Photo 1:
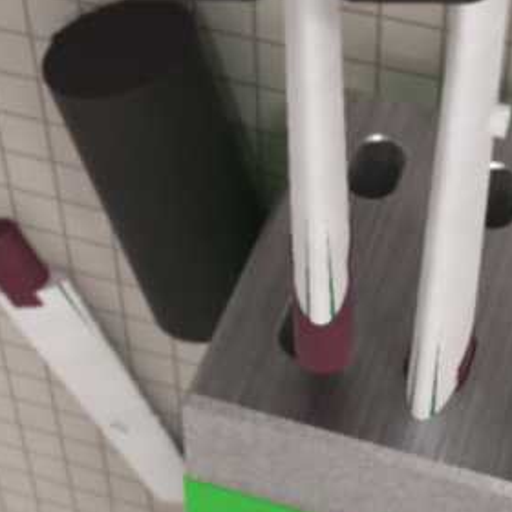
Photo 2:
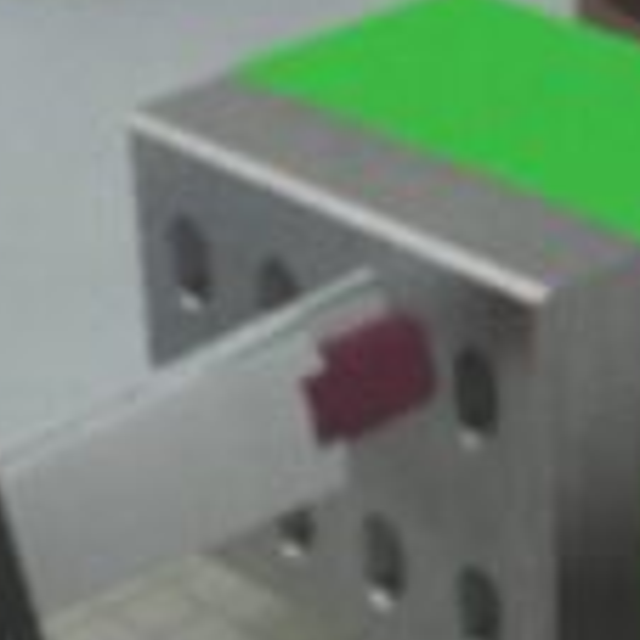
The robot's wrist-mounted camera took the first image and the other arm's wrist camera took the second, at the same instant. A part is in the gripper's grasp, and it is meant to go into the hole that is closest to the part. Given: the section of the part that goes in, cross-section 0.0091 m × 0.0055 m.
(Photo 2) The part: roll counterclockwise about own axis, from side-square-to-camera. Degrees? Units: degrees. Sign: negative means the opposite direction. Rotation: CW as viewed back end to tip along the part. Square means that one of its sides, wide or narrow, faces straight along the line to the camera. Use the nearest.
-18.1

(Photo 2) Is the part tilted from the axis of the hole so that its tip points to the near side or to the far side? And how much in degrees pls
2.1° to the far side

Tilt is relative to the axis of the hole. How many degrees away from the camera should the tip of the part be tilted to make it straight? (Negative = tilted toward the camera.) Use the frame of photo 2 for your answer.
-2.1°

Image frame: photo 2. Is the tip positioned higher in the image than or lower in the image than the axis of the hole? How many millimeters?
6 mm higher

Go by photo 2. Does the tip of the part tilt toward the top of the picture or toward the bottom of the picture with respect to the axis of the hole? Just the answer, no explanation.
Up

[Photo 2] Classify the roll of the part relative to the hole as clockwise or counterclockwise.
Counterclockwise

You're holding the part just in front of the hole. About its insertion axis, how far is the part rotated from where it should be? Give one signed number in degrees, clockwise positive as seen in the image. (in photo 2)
-17.2°
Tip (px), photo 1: (324, 336)
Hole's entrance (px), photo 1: (312, 321)
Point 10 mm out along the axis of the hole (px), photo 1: (313, 256)
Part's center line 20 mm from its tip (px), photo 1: (319, 194)
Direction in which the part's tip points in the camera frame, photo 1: [0.02, 0.72, 0.69]
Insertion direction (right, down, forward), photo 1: [-0.02, 0.71, 0.71]
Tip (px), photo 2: (413, 355)
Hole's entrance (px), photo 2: (473, 396)
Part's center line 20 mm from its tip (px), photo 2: (245, 436)
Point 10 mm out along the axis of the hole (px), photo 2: (389, 434)
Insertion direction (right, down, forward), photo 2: [0.76, -0.41, 0.50]
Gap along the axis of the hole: 5 mm
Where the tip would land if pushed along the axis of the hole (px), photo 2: (450, 338)
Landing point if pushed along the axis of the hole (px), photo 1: (323, 364)
